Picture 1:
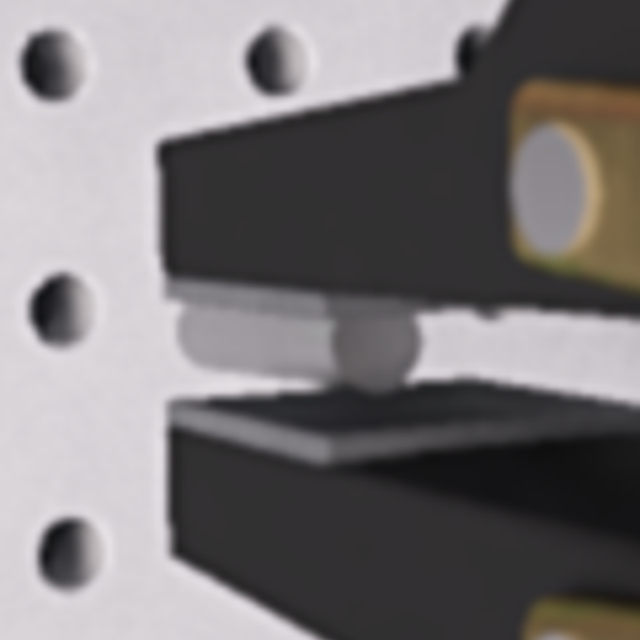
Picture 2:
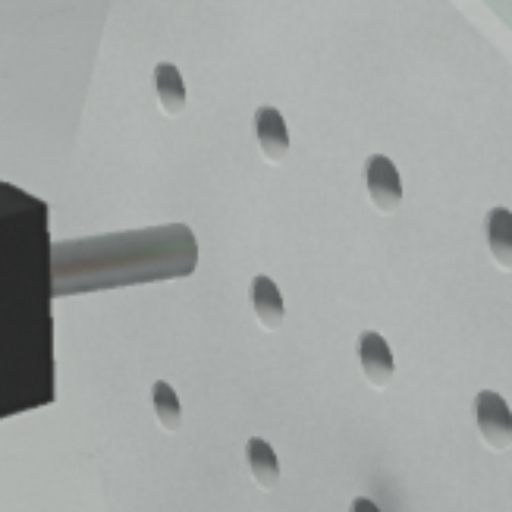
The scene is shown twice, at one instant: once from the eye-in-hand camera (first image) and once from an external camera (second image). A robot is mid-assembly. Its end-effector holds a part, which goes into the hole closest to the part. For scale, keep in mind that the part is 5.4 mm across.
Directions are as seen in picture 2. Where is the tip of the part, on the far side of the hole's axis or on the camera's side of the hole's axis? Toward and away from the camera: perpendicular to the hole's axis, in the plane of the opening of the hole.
Far side
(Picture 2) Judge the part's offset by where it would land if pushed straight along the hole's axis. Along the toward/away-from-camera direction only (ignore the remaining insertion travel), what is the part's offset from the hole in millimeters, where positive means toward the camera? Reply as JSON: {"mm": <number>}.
{"mm": -1.4}
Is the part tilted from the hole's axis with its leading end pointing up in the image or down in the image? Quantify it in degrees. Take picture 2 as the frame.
Down, 3°
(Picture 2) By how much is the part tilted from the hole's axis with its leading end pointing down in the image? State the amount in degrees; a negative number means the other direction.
3
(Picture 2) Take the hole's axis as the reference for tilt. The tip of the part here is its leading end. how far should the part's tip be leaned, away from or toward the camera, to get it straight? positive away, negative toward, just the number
-4°
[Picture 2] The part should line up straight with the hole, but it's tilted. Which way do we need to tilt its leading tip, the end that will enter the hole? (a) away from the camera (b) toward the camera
b
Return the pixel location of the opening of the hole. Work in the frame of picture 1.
[65, 309]
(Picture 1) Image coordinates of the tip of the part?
[213, 331]
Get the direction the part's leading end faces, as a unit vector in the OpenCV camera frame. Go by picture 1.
[-0.25, 0.04, 0.97]
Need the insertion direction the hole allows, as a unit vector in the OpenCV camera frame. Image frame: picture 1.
[-0.33, 0.01, 0.95]
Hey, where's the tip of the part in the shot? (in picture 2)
[181, 249]
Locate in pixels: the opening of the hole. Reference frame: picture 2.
[381, 185]
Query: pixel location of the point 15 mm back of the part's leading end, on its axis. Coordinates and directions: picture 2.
[55, 269]
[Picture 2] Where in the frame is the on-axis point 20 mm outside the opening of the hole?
[220, 221]
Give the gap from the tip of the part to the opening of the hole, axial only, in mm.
24.3 mm
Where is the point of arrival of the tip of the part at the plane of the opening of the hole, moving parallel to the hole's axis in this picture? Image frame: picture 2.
[377, 204]
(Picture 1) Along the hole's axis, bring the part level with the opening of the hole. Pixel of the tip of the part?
[91, 314]
